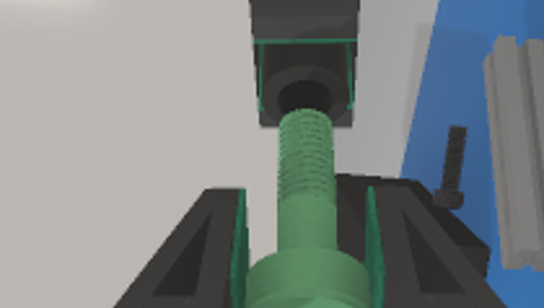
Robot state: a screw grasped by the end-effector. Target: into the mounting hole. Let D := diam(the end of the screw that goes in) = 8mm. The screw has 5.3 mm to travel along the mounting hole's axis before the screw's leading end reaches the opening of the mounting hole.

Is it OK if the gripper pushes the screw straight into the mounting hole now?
Yes. It's lined up and straight, so guide it straight in.
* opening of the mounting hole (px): (305, 101)
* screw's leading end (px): (305, 126)
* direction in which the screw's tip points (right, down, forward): [0.00, -0.79, 0.62]
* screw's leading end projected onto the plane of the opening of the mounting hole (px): (305, 101)
